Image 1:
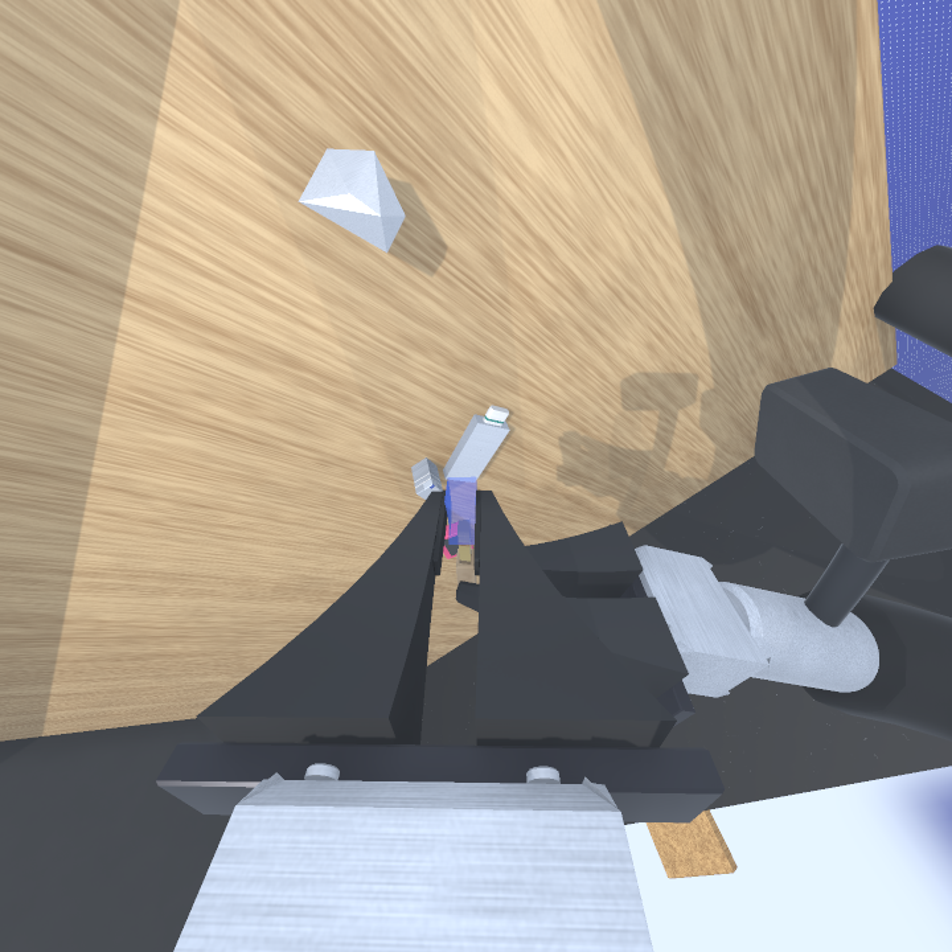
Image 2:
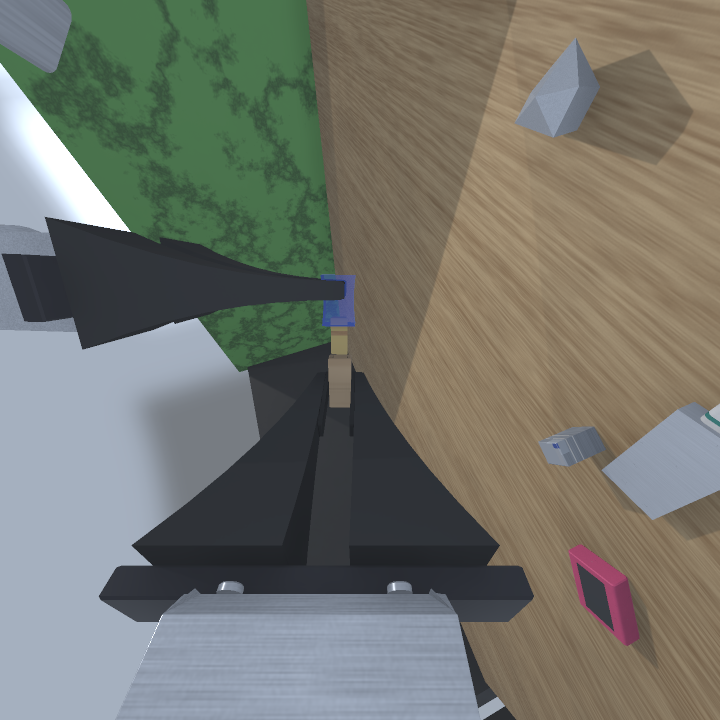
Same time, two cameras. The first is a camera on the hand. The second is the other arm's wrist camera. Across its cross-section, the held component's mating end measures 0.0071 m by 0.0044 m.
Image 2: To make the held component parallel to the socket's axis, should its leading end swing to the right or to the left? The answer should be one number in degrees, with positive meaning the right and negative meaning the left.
+1
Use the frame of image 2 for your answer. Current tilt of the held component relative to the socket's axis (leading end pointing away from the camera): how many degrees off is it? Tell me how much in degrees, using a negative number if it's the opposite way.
0
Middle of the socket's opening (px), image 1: (465, 557)
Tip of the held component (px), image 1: (465, 554)
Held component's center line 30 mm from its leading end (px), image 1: (461, 496)
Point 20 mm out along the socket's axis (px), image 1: (463, 521)
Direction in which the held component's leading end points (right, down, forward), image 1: [0.03, 0.81, 0.59]
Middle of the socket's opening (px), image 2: (340, 356)
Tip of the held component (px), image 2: (339, 352)
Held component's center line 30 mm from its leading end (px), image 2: (338, 283)
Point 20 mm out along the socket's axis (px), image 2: (339, 311)
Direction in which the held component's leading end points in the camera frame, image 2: [-0.01, 0.95, 0.30]
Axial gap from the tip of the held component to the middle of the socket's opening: 2 mm
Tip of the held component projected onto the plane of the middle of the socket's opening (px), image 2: (339, 356)
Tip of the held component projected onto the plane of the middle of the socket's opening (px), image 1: (465, 557)
